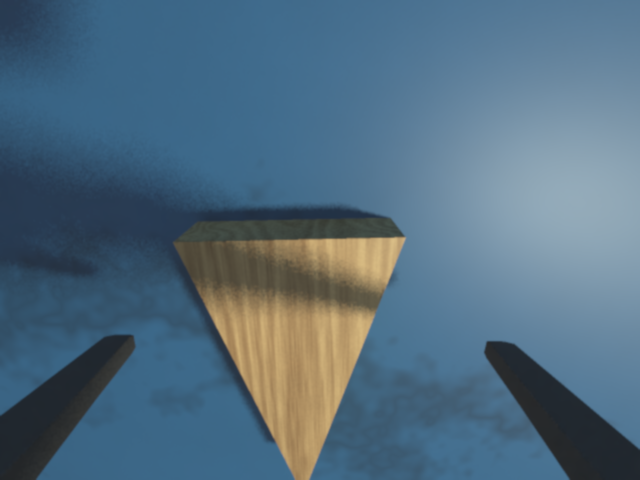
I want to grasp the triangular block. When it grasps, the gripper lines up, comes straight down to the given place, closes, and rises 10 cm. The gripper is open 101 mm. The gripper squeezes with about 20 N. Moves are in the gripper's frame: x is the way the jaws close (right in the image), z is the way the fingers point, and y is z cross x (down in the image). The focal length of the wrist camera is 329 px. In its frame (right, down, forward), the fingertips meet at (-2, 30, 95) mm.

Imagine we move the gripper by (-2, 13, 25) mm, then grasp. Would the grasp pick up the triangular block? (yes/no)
yes

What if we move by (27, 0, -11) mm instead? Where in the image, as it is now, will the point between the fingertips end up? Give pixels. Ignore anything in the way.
(413, 371)
